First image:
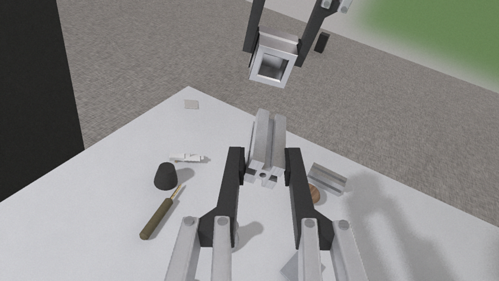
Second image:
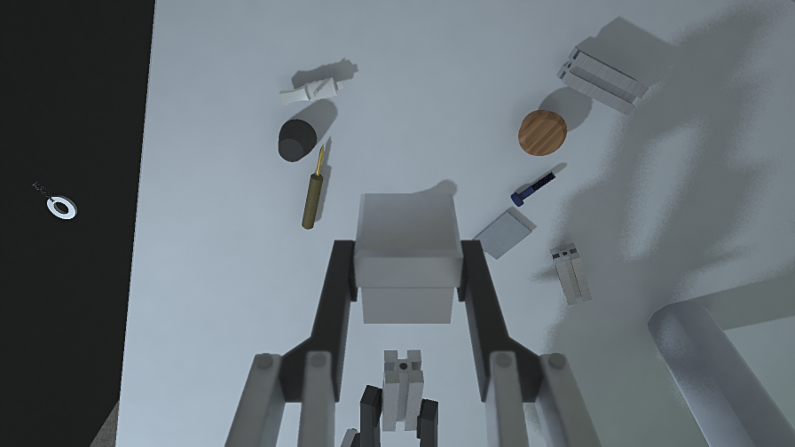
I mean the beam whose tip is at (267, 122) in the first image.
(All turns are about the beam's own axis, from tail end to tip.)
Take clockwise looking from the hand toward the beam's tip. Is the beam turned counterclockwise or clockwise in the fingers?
Clockwise
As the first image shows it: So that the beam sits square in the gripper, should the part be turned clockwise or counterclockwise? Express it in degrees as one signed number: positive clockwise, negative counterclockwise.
-19
